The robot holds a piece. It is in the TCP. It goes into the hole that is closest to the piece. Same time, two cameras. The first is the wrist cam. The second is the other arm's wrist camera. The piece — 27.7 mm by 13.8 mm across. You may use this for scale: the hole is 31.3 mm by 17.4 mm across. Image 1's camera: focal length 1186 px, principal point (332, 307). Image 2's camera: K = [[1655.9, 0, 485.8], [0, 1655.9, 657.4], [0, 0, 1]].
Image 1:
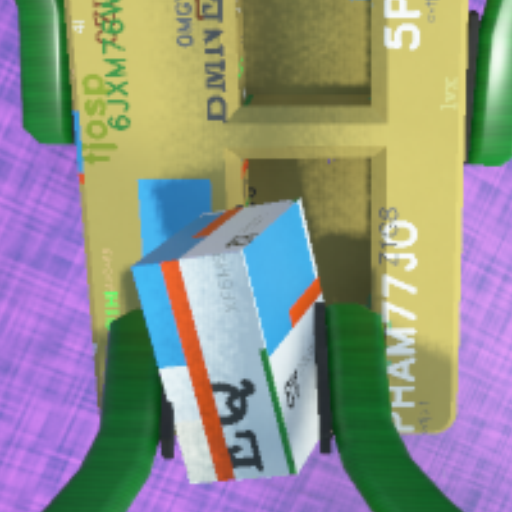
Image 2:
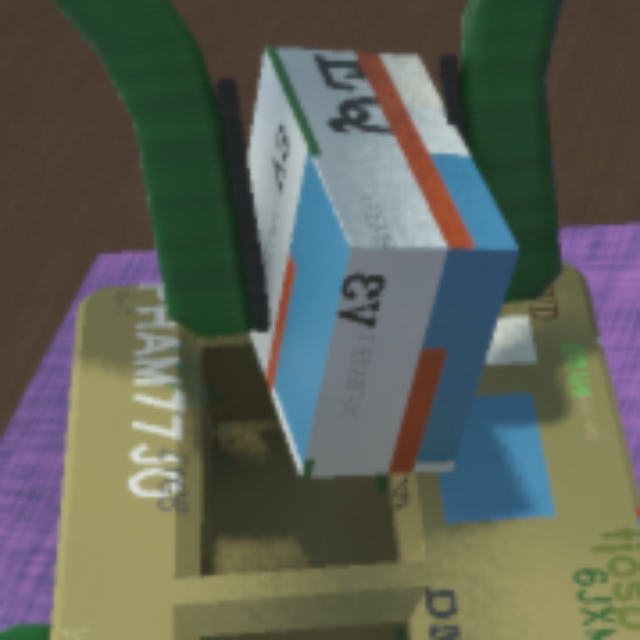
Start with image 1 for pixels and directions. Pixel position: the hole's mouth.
(307, 274)
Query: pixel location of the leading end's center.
(274, 305)
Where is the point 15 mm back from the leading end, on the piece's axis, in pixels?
(238, 345)
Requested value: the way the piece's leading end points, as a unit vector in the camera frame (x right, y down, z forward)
[0.25, -0.33, 0.91]
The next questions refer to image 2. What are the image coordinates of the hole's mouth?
(294, 431)
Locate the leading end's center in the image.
(336, 370)
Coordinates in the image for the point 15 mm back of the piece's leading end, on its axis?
(367, 233)
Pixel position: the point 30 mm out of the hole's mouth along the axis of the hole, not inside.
(263, 141)
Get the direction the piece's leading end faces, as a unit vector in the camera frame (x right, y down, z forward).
[-0.24, 0.65, 0.72]
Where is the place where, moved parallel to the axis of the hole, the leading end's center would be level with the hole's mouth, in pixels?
(339, 407)
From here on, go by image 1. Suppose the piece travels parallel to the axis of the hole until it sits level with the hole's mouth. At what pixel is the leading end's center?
(276, 294)
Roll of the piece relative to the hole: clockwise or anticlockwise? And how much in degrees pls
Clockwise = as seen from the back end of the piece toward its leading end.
12° anticlockwise
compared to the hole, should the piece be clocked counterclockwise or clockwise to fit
clockwise
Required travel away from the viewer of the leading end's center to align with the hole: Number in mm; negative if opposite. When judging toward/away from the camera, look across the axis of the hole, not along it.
-3.6
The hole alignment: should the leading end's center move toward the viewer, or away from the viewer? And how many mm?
3.6 mm toward
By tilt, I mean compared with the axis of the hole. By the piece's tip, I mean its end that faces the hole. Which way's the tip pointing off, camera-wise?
Toward the camera.
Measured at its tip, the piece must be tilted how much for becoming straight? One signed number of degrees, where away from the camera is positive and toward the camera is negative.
+2°
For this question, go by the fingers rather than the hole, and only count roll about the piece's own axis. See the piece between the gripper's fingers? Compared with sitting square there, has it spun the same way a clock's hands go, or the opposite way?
It has spun the opposite way to a clock's hands, by 12°.
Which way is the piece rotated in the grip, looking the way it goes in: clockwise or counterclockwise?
counterclockwise
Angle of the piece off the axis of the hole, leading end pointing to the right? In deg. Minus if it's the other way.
13
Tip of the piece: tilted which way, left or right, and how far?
13° to the right
